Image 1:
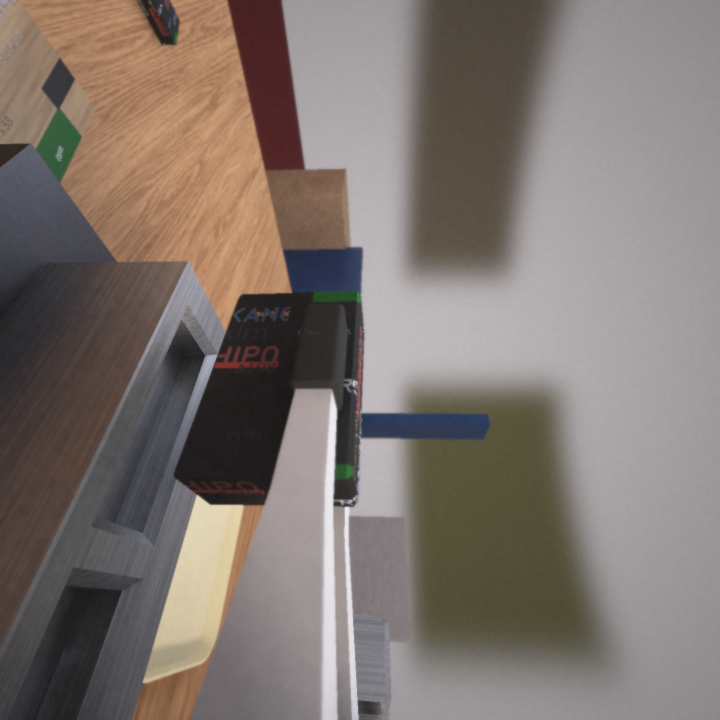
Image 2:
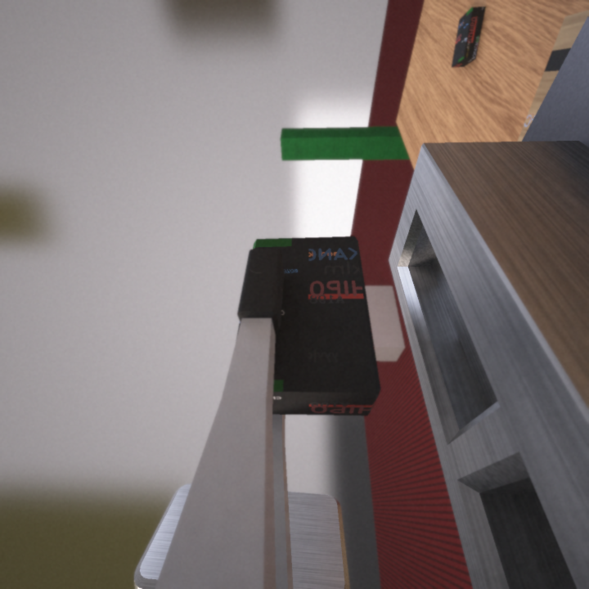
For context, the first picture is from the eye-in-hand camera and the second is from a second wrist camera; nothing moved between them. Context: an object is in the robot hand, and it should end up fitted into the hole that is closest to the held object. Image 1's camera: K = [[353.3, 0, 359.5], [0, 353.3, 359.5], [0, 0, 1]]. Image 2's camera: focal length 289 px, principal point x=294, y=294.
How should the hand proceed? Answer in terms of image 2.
Roll the object 3° counterclockwise, as seen from its rear end. Move the object 1.3 mm toward the top of the picture and 6.7 mm to the near side. Then slide it straight in.
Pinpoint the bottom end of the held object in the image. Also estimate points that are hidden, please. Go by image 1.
x=223, y=388
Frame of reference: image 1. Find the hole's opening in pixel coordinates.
x=172, y=415
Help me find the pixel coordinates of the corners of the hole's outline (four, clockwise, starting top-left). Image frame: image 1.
x=188, y=317, x=212, y=355, x=152, y=533, x=105, y=515
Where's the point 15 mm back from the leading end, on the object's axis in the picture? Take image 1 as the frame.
x=297, y=387
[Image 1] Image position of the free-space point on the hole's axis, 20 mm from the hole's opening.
x=267, y=416
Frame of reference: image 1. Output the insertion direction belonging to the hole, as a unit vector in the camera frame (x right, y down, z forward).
[-1.00, 0.00, 0.04]
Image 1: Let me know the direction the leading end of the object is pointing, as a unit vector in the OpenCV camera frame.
[-1.00, 0.02, 0.07]
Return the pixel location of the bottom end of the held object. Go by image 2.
x=364, y=315
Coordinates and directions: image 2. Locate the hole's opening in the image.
x=429, y=310
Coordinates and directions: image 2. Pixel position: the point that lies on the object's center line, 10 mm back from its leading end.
x=320, y=316
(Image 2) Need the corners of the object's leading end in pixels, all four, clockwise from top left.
x=358, y=240, x=381, y=389, x=371, y=410, x=353, y=271
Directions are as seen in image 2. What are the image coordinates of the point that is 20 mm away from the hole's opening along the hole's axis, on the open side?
x=332, y=309
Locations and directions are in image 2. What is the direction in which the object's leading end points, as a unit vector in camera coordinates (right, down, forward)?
[1.00, -0.02, -0.07]
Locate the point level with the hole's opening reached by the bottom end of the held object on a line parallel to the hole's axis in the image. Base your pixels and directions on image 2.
x=417, y=316
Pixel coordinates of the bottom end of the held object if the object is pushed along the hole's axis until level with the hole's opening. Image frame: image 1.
x=163, y=387
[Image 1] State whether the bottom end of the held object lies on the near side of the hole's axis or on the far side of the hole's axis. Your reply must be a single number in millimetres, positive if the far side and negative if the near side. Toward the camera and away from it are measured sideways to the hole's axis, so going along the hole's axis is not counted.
-3.8
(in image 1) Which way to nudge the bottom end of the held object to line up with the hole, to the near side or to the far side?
Far side
